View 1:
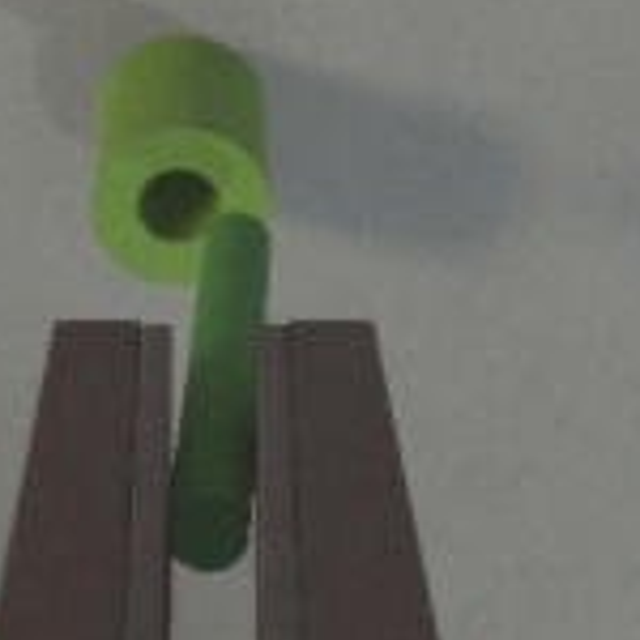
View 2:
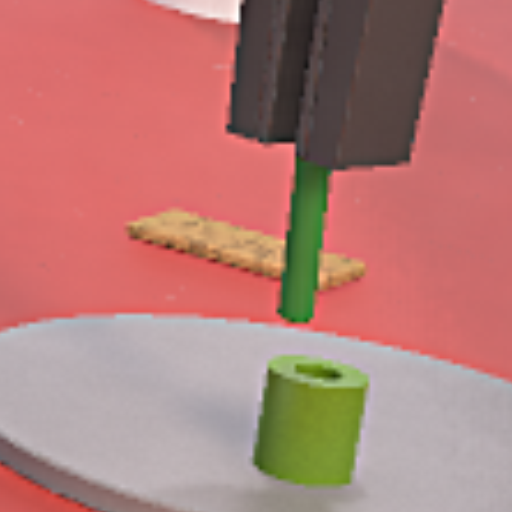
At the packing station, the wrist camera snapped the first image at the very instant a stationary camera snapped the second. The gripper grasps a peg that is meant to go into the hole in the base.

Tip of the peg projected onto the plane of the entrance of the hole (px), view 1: (237, 190)
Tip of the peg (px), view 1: (238, 241)
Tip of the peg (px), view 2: (295, 316)
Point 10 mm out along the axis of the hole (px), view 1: (177, 290)

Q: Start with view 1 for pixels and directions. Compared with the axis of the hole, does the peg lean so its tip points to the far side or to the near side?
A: Far side

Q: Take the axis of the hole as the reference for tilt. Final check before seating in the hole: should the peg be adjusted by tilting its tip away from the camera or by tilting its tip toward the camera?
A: It should be adjusted by tilting its tip 7° toward the camera.
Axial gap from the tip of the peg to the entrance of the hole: 6.3 mm
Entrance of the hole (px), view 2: (318, 371)
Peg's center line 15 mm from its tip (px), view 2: (307, 211)
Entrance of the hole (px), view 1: (179, 207)

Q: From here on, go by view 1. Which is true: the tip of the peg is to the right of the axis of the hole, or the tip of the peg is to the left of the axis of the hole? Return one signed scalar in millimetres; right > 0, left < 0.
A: 4.1

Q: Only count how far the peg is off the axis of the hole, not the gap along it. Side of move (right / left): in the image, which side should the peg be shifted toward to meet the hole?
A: Left

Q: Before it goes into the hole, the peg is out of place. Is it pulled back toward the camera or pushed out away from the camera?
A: Pulled back

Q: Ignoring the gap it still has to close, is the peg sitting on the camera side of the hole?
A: Yes
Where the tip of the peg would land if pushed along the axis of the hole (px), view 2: (287, 362)
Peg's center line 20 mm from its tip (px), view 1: (222, 390)
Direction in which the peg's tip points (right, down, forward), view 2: [-0.04, 0.94, 0.33]

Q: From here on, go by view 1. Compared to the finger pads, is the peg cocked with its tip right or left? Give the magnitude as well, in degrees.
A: 3° right
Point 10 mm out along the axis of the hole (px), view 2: (330, 298)
